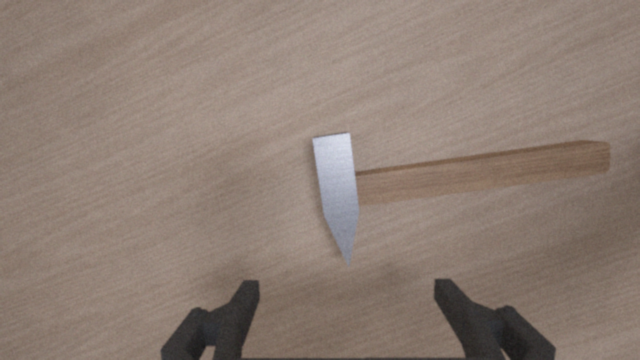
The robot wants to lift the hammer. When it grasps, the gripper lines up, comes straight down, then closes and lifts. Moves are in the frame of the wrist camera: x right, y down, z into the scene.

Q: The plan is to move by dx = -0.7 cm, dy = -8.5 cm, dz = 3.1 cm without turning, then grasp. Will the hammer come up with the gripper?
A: Yes

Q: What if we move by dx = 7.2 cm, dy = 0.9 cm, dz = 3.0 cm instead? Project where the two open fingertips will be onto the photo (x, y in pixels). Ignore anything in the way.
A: [386, 288] and [534, 286]

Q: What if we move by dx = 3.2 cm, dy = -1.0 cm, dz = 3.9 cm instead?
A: [321, 252] and [462, 251]

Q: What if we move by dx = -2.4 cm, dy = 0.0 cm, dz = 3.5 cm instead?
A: [232, 270] and [375, 269]
